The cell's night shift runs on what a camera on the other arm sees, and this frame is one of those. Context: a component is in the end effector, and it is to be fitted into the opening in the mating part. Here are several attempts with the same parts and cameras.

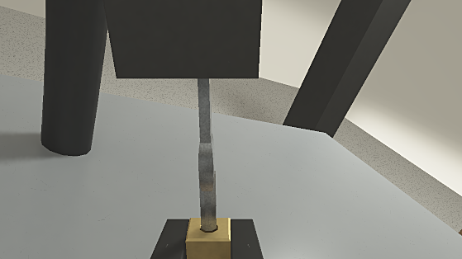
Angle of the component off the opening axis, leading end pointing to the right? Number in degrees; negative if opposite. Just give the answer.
0
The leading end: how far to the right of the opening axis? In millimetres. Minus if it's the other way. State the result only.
0
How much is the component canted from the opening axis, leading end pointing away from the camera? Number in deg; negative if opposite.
0
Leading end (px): x=208, y=227
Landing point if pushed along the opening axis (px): x=208, y=227

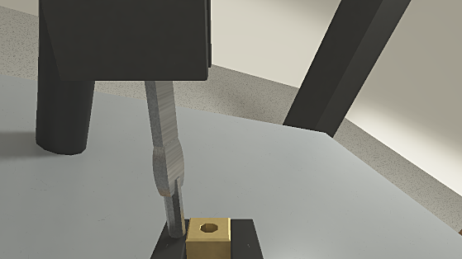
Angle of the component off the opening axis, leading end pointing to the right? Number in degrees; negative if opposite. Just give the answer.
2
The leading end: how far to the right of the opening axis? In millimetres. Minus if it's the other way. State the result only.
-7
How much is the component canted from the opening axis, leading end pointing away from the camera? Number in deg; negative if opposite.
-1
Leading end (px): x=177, y=233
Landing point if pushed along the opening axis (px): x=177, y=234

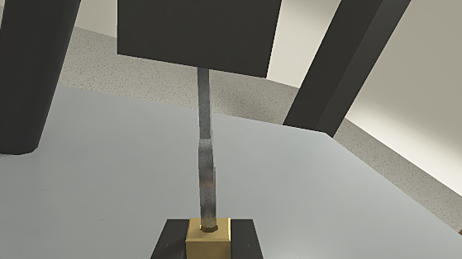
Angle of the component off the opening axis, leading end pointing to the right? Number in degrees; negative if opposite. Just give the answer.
0
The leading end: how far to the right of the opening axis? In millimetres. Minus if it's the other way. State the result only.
0
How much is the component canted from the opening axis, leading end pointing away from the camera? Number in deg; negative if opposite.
0
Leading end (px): x=208, y=223
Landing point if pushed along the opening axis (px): x=209, y=227

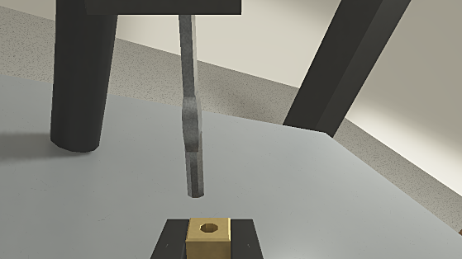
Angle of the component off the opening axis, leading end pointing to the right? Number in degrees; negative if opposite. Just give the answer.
0
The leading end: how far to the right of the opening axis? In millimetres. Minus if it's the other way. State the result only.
-3
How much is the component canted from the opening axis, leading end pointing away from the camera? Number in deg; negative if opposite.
0
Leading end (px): x=196, y=194
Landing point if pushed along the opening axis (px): x=197, y=228
